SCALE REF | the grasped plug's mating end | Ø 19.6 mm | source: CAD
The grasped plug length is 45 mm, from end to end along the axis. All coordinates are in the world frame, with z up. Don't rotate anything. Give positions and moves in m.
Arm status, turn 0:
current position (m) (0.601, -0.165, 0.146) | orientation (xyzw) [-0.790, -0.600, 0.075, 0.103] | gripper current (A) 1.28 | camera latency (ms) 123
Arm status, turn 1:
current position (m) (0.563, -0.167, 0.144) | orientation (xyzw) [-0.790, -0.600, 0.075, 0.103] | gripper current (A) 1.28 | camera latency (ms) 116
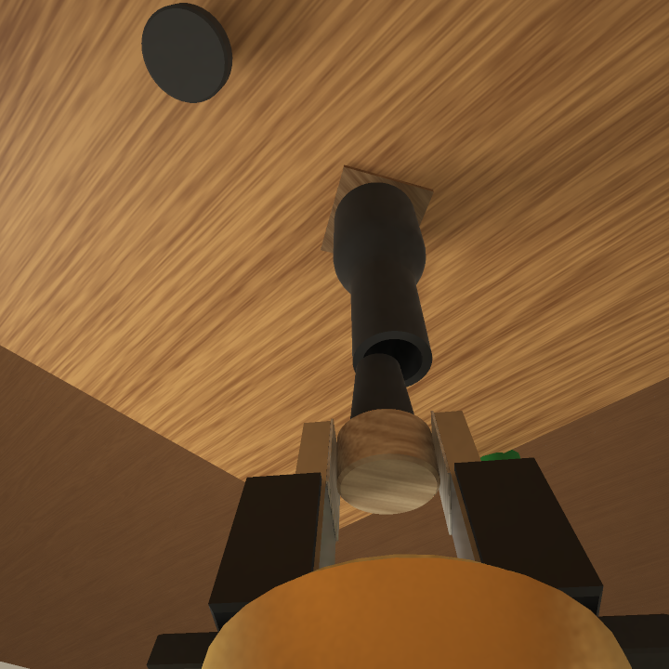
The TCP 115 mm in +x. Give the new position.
(0.678, -0.167, 0.144)
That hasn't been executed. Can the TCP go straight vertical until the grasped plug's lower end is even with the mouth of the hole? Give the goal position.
(0.563, -0.167, 0.142)
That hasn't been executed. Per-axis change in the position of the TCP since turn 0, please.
(-0.038, -0.002, -0.002)
